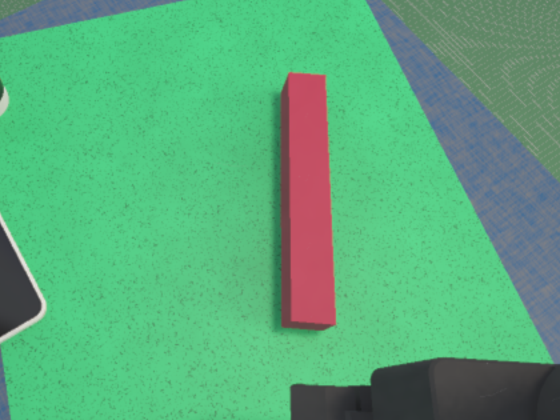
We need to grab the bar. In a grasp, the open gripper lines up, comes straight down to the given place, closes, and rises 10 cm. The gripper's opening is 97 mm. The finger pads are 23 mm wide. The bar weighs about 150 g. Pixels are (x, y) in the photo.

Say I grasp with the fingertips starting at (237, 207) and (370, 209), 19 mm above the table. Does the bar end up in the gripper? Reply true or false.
true
